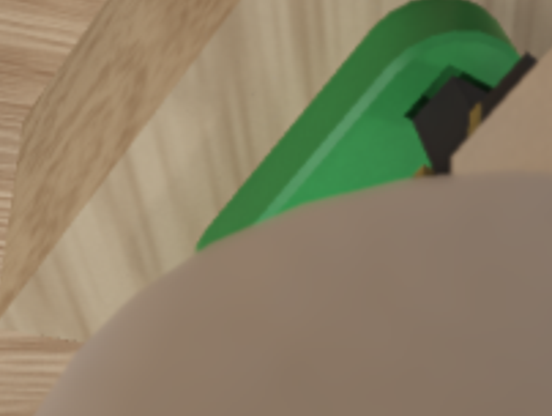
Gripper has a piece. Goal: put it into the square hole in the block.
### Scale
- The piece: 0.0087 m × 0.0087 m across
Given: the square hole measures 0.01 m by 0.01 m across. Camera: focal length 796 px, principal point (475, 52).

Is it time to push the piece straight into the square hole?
Yes. It's lined up and straight, so push it straight in.

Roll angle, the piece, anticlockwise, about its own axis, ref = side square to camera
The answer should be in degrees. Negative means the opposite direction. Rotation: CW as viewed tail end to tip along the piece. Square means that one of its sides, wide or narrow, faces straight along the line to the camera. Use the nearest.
29
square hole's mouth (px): (452, 103)
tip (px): (454, 107)
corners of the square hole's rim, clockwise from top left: (448, 63), (499, 90), (454, 139), (402, 116)
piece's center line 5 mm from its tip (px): (466, 131)
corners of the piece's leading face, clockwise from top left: (451, 73), (496, 96), (456, 140), (410, 119)
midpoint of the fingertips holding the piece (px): (491, 171)
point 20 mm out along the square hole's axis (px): (504, 208)
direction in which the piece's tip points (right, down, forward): [-0.33, -0.57, 0.75]
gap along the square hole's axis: 1.0 mm
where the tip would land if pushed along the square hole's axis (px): (451, 103)
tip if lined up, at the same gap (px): (454, 108)
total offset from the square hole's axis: 0.1 mm
